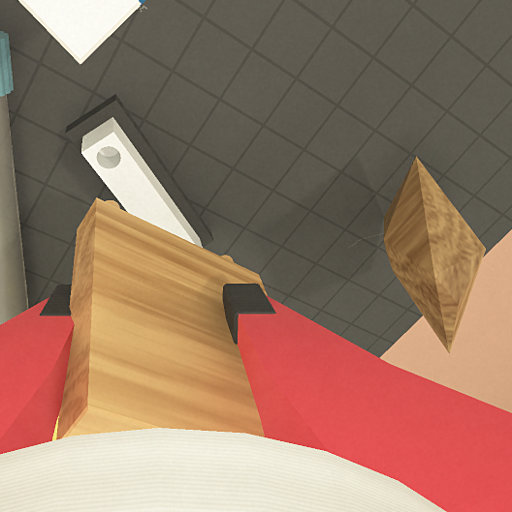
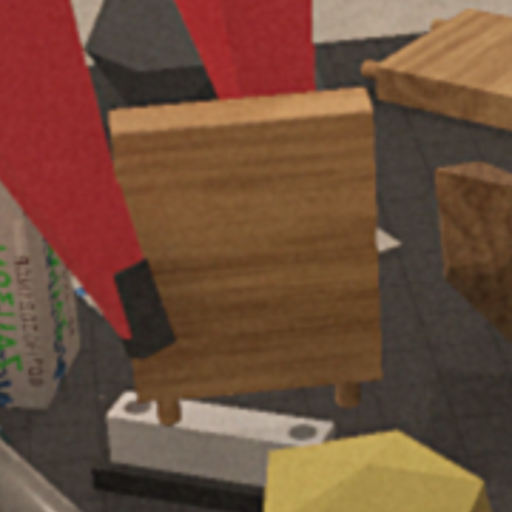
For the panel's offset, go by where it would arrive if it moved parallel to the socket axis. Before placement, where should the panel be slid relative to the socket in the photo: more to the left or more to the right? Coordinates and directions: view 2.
It should be slid more to the left.
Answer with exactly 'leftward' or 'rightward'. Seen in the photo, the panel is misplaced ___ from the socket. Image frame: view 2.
rightward
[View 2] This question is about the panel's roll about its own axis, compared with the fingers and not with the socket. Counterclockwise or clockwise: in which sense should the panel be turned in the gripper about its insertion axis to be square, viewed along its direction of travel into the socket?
Counterclockwise
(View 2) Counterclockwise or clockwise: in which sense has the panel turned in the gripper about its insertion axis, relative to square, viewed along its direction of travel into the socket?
Clockwise
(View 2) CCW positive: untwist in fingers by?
+32°
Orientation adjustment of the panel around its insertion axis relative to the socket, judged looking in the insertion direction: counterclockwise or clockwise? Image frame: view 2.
clockwise
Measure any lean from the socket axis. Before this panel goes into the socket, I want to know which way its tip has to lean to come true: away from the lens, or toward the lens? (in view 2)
Toward the lens
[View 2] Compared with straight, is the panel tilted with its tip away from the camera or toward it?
It's tilted with its tip away from the camera.
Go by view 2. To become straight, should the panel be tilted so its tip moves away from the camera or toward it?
It should be tilted so its tip moves toward the camera.
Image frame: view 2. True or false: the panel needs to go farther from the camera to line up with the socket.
True
